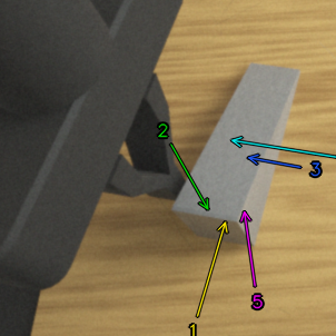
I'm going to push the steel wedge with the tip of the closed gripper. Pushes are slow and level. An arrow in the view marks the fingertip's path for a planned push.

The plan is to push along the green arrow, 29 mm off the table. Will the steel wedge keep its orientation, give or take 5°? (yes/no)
no
